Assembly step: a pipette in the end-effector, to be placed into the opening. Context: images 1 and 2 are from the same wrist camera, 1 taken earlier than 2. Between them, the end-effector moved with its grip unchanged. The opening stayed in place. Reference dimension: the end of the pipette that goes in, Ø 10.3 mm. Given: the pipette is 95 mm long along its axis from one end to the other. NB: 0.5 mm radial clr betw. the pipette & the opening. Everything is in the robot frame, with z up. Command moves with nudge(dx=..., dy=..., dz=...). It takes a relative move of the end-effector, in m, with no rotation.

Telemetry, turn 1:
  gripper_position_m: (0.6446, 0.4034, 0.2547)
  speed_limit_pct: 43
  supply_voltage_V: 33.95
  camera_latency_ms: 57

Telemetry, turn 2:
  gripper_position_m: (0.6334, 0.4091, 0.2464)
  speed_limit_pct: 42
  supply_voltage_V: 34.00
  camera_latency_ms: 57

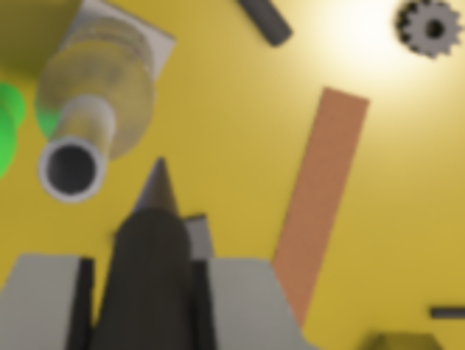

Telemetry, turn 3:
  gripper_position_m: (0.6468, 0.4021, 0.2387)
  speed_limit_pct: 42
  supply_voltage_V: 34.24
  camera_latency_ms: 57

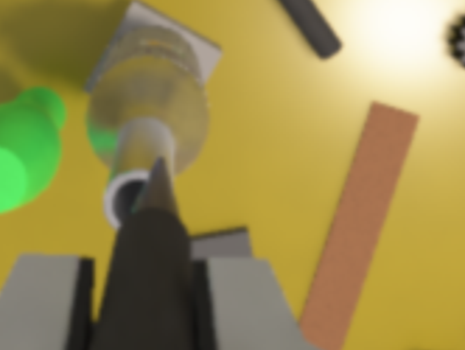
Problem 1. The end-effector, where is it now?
(0.6468, 0.4021, 0.2387)
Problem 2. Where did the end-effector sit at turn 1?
(0.6446, 0.4034, 0.2547)
